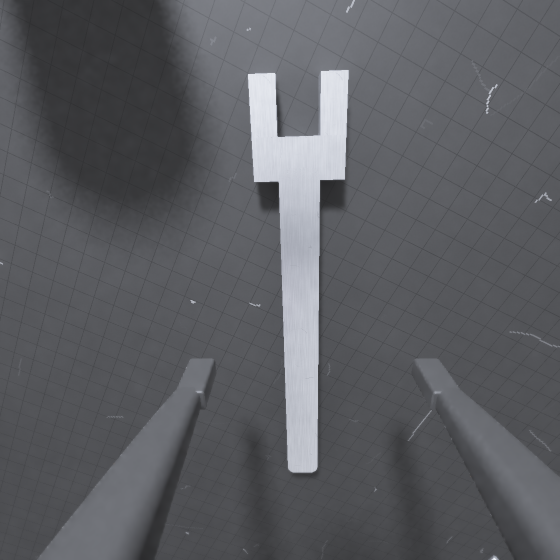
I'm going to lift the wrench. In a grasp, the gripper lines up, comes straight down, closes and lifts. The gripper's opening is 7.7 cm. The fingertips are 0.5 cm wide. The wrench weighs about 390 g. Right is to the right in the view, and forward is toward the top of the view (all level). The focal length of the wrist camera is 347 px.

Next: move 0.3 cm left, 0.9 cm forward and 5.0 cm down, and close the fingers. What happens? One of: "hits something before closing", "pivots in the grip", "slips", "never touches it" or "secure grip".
secure grip

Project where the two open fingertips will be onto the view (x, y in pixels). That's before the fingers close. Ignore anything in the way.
[226, 295] and [375, 294]

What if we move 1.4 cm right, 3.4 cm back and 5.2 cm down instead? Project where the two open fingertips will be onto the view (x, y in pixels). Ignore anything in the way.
[261, 363] and [397, 363]

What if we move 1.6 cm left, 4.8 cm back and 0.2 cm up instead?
[186, 461] and [362, 462]

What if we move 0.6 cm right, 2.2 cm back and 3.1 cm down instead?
[243, 366] and [397, 366]
